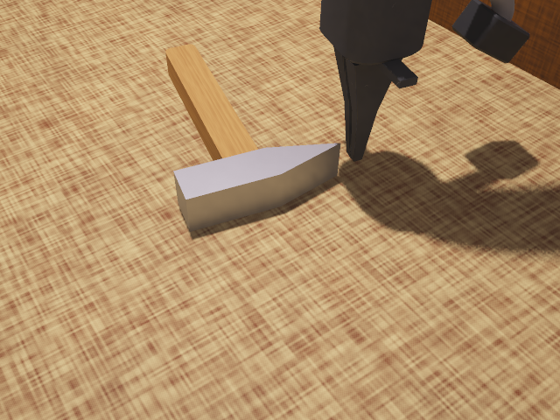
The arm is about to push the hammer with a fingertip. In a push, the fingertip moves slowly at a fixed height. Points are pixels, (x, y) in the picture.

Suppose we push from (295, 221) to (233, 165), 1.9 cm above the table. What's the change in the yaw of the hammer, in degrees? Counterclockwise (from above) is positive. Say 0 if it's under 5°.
0
